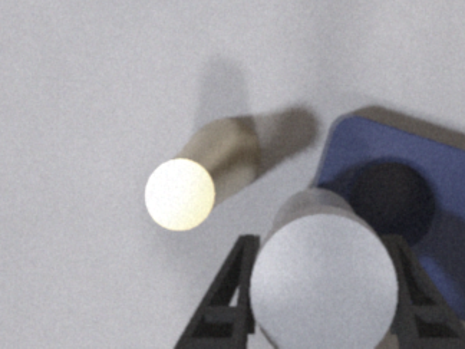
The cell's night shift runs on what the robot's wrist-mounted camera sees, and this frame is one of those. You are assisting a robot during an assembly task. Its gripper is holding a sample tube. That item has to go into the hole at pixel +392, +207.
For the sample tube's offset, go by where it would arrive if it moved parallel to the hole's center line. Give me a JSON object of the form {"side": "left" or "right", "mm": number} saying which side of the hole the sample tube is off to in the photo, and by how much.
{"side": "left", "mm": 23}
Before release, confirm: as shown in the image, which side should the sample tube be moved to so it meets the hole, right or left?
Right
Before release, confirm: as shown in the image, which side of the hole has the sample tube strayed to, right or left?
Left
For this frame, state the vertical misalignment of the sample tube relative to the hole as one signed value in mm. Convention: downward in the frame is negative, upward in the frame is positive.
-7 mm
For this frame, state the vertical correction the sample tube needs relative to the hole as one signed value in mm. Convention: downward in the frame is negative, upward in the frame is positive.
+7 mm
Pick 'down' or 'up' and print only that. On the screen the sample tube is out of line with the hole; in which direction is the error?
down
